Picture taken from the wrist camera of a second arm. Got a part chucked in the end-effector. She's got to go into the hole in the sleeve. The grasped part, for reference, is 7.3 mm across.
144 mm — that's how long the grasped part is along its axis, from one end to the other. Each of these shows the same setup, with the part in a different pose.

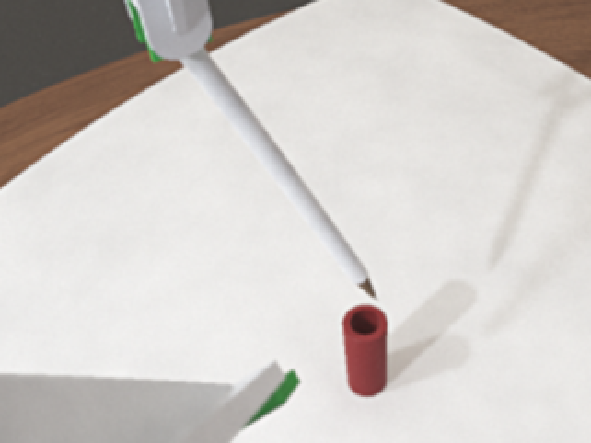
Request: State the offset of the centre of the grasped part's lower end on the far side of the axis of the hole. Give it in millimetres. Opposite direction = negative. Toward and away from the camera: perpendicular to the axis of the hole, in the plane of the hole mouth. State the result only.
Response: +2.2
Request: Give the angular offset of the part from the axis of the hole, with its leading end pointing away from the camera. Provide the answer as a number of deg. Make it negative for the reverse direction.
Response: -8

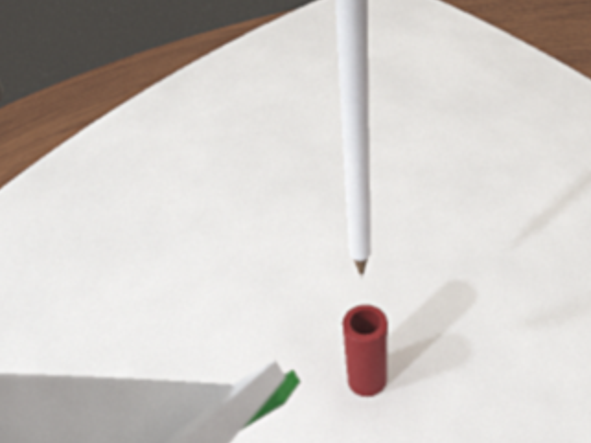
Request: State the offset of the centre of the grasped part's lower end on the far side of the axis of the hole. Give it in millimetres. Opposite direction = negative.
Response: -0.3
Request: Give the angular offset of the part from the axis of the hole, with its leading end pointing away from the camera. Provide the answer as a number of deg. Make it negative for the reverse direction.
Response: 0

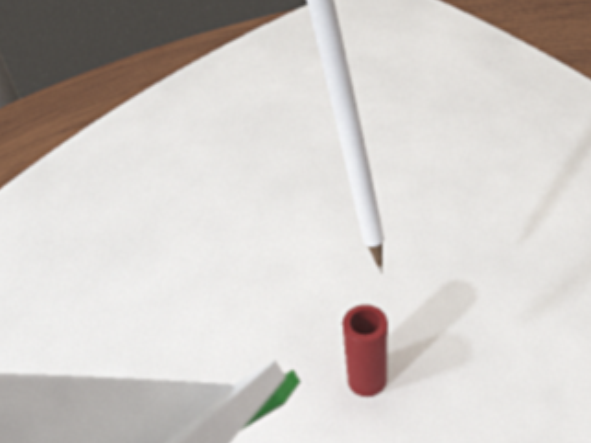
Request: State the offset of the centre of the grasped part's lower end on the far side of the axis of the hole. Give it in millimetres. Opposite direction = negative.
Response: +3.7
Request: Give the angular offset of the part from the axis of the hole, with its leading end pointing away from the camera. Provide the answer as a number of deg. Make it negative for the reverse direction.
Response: -16

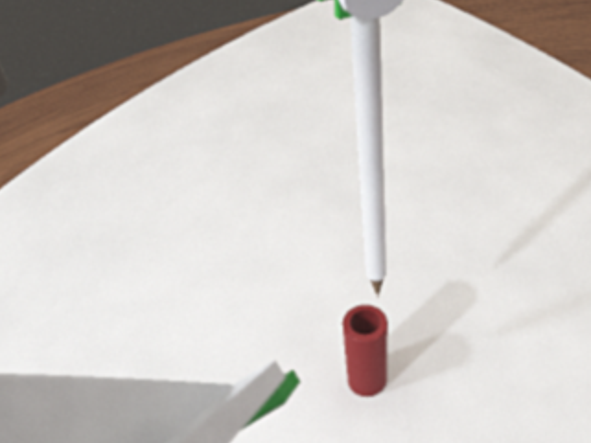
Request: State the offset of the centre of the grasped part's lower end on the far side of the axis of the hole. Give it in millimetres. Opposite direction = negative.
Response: +2.5
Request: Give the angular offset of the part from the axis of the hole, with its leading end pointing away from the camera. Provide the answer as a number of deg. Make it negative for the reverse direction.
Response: -2

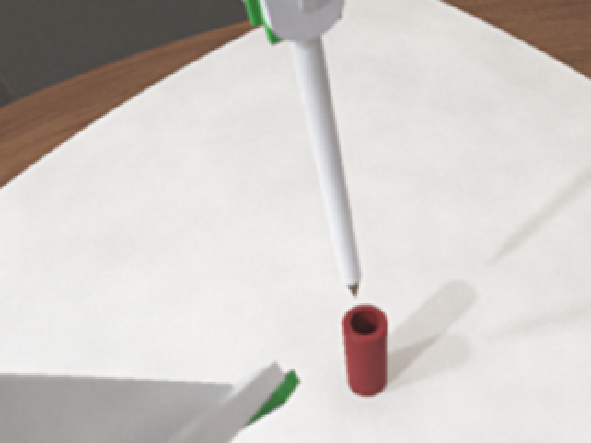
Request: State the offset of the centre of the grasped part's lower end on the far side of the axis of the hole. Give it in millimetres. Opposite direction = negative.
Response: -1.4
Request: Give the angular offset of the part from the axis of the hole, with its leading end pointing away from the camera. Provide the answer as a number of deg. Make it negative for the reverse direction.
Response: +4

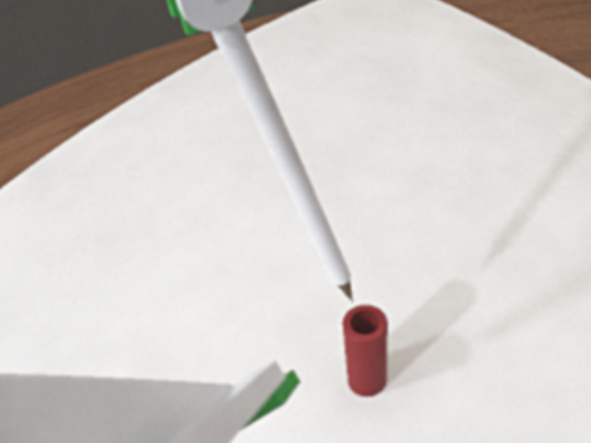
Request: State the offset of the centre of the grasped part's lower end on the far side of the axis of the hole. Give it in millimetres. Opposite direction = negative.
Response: -2.0
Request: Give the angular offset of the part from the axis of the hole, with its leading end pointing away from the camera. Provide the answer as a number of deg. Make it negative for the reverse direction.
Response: -4

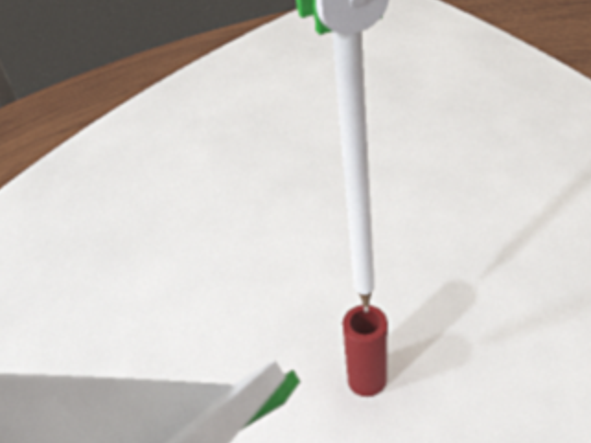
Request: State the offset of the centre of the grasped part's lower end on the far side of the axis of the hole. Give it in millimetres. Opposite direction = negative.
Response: -1.4
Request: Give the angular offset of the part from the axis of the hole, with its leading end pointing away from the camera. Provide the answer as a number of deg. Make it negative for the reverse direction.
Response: -3

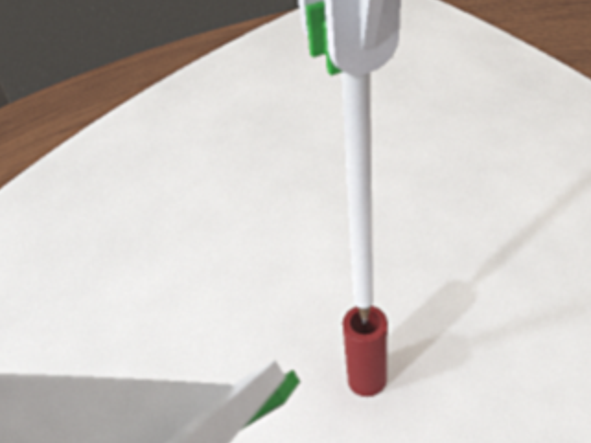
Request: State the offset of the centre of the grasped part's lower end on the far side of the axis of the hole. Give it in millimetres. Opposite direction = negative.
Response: 0.0
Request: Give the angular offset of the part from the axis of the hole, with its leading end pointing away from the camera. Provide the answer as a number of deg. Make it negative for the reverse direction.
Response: 0
